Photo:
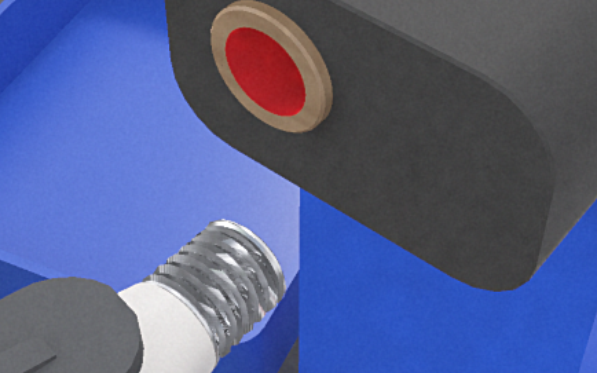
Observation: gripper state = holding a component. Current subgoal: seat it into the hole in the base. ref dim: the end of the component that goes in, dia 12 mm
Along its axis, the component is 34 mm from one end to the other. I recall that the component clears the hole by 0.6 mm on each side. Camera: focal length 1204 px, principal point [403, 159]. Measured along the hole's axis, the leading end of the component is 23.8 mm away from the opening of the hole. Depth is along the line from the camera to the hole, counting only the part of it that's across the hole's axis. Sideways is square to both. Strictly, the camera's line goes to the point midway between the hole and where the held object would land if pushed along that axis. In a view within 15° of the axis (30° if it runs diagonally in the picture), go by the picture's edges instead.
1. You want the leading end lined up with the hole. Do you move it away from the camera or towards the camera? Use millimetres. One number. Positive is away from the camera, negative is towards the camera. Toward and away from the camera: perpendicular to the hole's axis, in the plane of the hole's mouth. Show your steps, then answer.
Leading end at [247, 260], hole at [264, 72]
Gap along the axis ≈ 23.8 mm
Pushed straight in, it lands at [374, 141]
Its miss has a component of 37.4 px towards the camera
Scale that way ≈ 4.61 px/mm
Offset = 37.4 / 4.61 = 8.1 mm
So: +8.1

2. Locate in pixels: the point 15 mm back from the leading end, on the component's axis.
[152, 347]

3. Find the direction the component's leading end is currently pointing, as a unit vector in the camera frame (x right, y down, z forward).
[0.57, -0.54, 0.62]

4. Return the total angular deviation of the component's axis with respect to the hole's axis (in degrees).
2°
